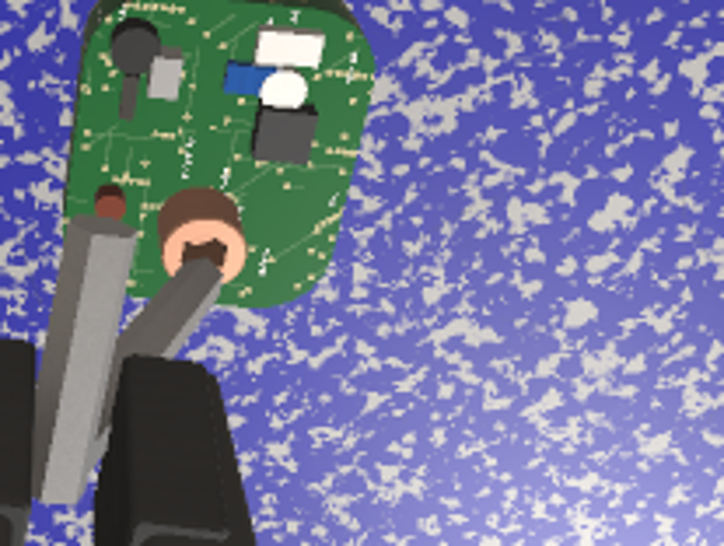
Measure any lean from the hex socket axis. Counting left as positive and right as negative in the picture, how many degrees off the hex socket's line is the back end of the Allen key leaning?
14°
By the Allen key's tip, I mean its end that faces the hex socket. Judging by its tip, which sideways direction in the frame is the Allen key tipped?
Right
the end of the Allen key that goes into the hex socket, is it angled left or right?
right
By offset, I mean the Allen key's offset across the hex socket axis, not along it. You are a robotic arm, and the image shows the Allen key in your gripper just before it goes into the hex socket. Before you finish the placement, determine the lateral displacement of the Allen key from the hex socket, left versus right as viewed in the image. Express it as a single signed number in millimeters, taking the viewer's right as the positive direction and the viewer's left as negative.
-1 mm
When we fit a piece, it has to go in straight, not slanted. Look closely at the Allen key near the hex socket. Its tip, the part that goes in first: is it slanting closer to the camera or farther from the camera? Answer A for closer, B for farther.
B
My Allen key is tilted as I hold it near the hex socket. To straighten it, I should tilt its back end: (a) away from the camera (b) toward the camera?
a
